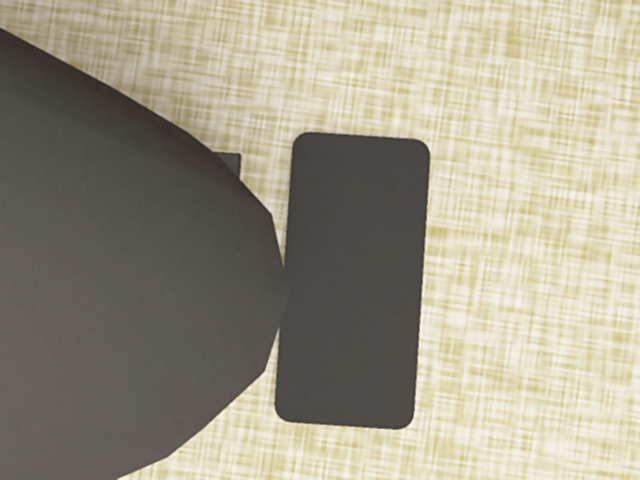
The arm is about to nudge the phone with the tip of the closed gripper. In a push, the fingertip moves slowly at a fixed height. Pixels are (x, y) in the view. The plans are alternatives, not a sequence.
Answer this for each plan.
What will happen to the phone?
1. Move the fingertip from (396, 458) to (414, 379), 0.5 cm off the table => It slides, and turns counterclockwise by about 10° (seen from above).
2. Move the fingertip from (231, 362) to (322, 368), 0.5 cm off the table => It slides, and turns counterclockwise by about 15° (seen from above).
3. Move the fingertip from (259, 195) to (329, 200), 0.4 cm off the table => It slides, and turns clockwise by about 15° (seen from above).
